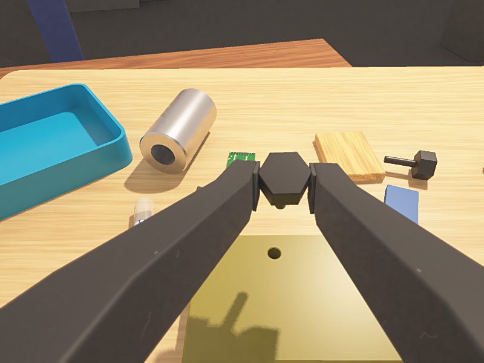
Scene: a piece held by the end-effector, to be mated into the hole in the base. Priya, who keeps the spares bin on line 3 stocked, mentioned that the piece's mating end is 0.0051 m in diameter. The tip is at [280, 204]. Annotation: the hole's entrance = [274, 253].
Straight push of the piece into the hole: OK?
No. Tilt the piece's top 20.8° further from the camera, pivoting on its tip. Then push it straight in.
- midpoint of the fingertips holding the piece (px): [284, 179]
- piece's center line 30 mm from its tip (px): [284, 174]
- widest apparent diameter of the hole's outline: 13 px
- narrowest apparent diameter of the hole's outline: 11 px
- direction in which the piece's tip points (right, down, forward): [0.05, 0.44, 0.90]
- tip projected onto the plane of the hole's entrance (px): [275, 253]
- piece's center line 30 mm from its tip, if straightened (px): [285, 152]
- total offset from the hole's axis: 0.6 mm
